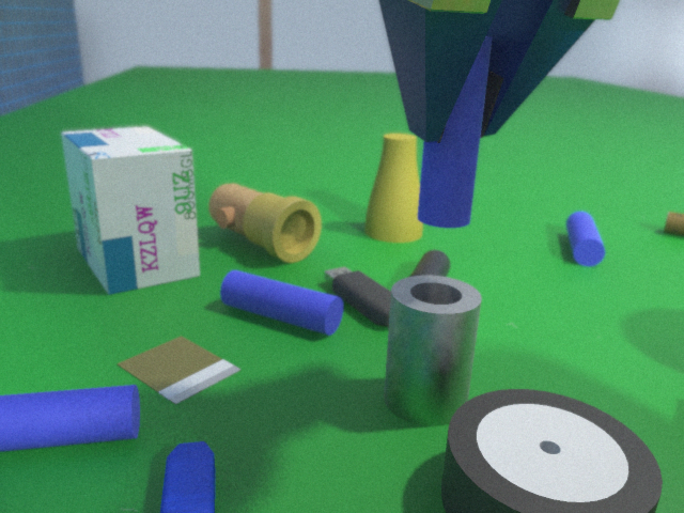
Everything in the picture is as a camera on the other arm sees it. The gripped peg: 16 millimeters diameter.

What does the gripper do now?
It's lined up and straight, so guide it straight in.
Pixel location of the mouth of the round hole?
[436, 293]
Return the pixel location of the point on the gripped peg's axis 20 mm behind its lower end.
[450, 154]
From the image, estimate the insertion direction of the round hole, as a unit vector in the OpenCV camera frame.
[-0.03, 0.93, 0.37]
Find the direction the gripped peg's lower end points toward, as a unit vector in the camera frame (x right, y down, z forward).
[-0.03, 0.93, 0.37]
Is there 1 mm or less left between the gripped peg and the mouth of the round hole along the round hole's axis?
no
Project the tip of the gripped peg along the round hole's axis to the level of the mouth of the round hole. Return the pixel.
[436, 293]
